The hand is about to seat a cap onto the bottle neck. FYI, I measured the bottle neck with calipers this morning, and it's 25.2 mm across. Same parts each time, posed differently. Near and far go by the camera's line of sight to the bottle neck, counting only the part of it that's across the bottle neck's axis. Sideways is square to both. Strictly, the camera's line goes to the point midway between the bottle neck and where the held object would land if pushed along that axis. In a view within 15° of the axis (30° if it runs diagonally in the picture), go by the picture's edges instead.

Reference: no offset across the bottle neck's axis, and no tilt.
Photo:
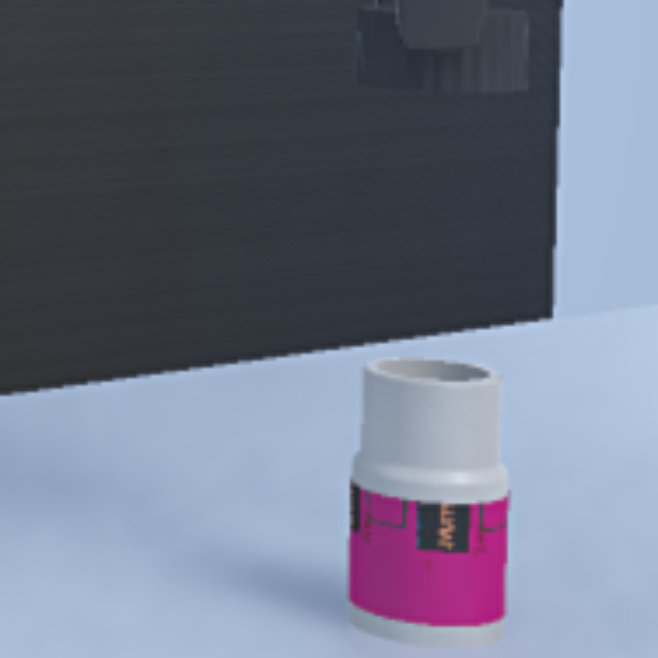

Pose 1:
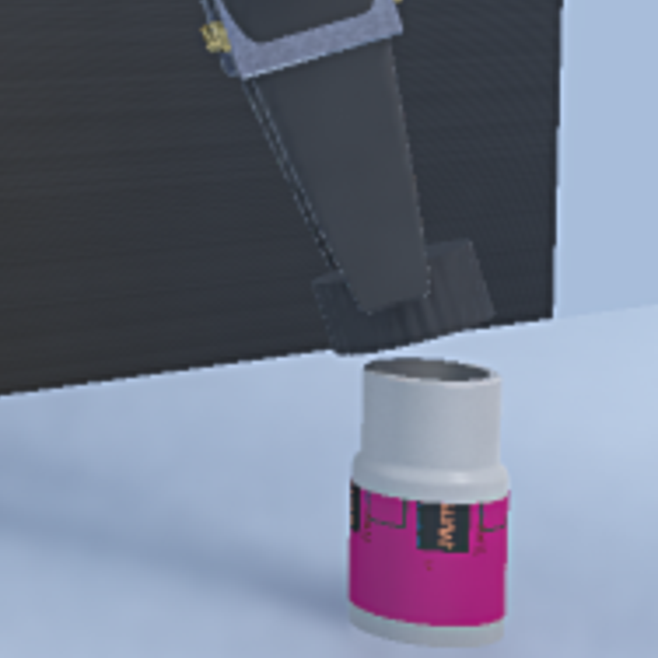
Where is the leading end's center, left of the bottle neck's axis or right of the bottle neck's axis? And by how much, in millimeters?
3.5 mm left
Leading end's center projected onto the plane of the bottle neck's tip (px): (413, 364)
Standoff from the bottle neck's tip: 5.9 mm

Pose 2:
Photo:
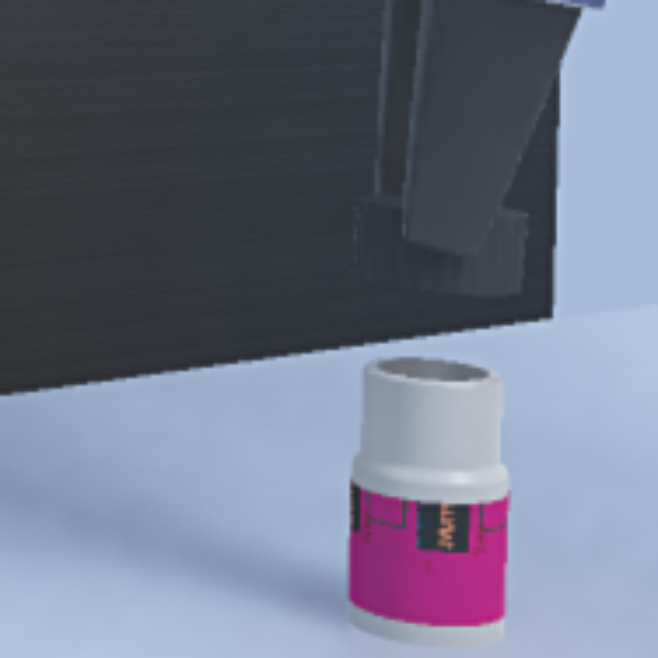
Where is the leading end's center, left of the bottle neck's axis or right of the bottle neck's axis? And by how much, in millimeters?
0.1 mm right
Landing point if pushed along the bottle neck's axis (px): (432, 369)
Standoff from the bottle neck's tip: 17.1 mm

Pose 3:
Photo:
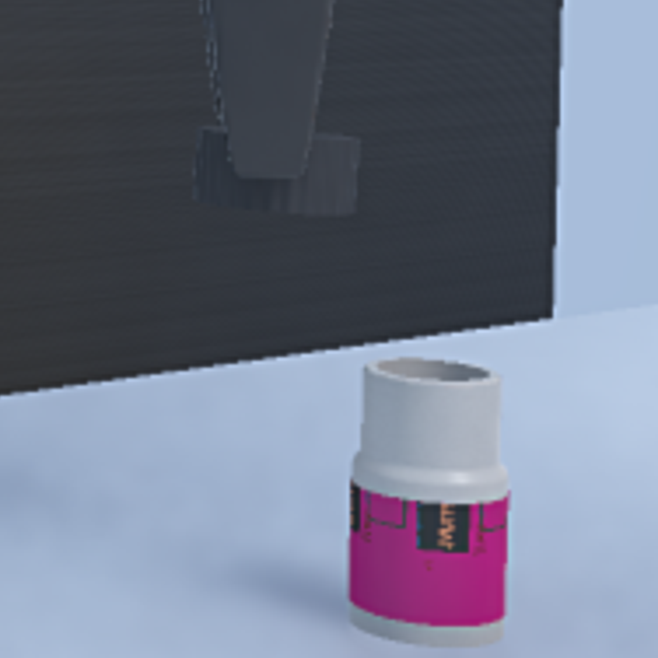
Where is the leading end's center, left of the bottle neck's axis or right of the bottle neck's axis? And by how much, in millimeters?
30.1 mm left
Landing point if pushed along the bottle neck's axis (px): (269, 351)
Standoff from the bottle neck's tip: 29.2 mm

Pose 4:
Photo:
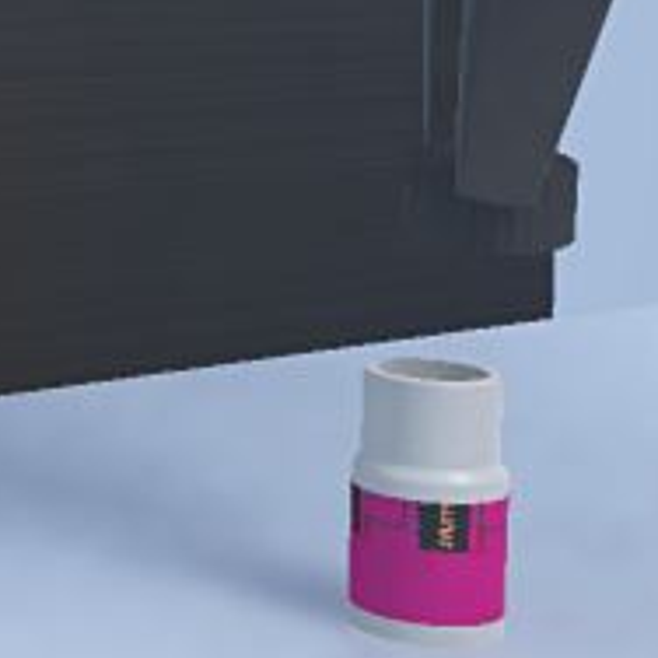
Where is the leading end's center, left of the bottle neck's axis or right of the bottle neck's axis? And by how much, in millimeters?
9.5 mm right
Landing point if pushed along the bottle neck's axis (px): (485, 366)
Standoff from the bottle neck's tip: 26.2 mm

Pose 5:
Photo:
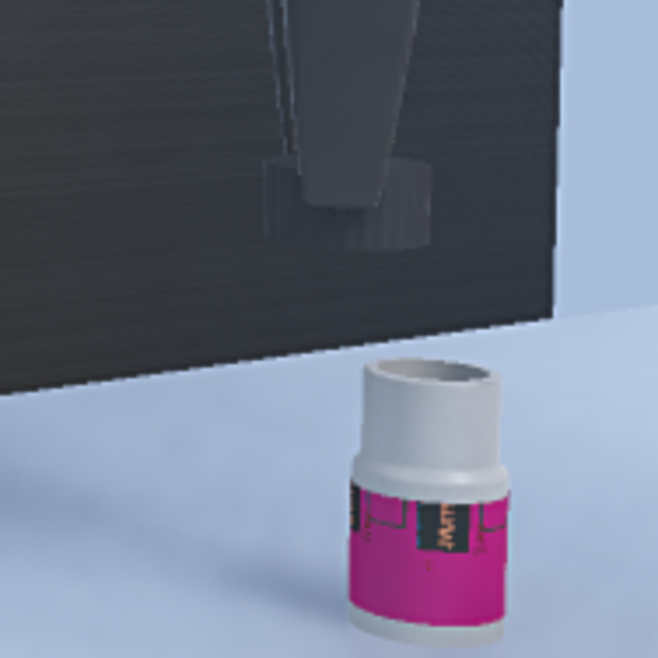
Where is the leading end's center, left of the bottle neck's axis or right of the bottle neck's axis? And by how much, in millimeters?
16.4 mm left
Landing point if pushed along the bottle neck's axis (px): (342, 364)
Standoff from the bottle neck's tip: 24.7 mm

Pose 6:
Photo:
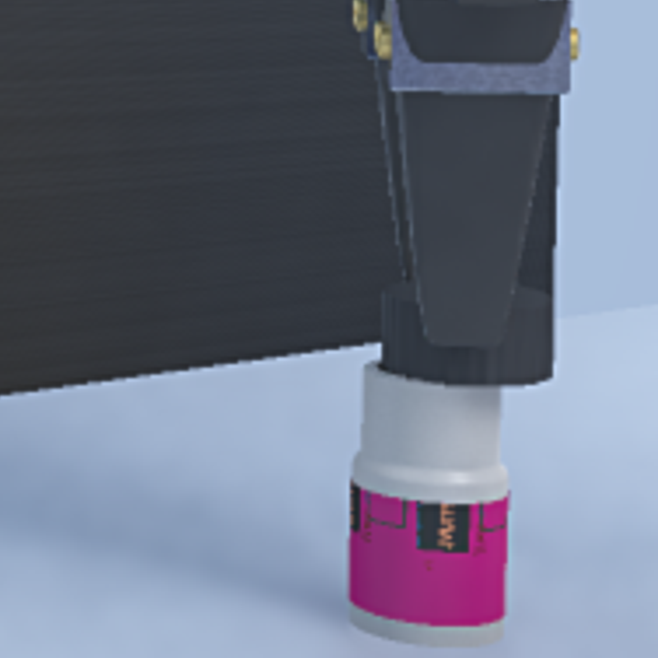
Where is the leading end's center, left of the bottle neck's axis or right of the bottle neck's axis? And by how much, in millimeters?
6.1 mm right
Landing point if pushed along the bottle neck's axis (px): (466, 371)
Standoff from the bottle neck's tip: 0.5 mm

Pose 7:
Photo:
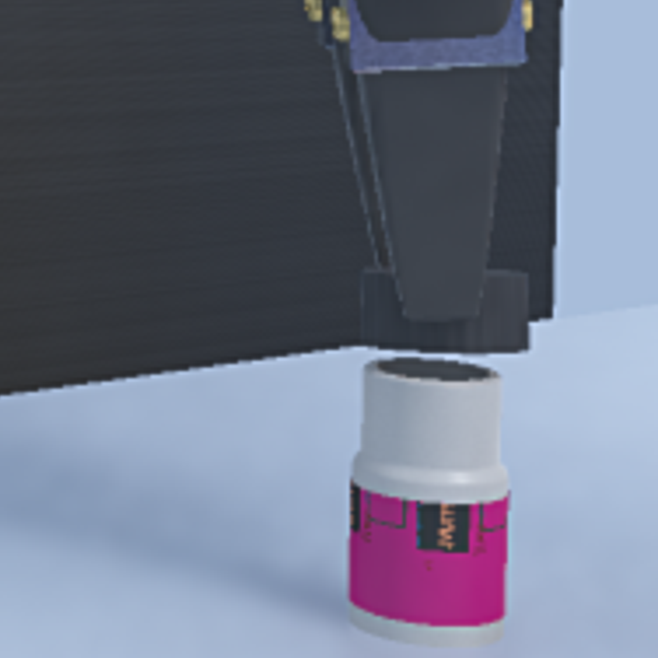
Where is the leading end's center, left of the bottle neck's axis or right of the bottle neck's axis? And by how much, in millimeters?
2.1 mm right
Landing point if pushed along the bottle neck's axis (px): (443, 364)
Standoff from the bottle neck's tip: 3.5 mm
